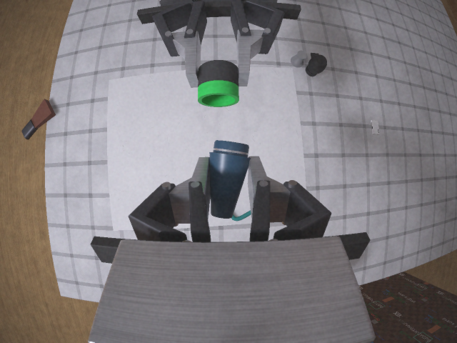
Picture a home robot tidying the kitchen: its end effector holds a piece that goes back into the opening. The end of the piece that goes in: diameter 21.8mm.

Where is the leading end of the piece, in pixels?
x=232, y=142
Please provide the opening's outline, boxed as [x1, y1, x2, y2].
[201, 94, 235, 106]
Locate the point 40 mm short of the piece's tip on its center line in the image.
x=222, y=206
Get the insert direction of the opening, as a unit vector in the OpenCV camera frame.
[-0.02, -1.00, 0.05]
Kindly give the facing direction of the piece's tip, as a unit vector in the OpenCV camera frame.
[0.14, -0.99, -0.06]
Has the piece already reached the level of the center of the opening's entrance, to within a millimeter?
No
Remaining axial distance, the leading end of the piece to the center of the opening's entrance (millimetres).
29.3 mm
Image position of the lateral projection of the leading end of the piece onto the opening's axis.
x=218, y=144
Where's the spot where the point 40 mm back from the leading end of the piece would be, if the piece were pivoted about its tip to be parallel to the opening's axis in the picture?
x=233, y=207
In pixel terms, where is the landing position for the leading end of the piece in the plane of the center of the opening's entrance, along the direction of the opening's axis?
x=231, y=98
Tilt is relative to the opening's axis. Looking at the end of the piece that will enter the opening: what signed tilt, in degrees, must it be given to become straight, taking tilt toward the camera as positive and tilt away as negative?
-6°
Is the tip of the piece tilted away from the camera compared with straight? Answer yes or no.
no
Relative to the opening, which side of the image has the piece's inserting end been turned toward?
Right
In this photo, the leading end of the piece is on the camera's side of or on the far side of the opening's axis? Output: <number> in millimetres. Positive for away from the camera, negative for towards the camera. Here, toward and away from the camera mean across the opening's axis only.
-4.1
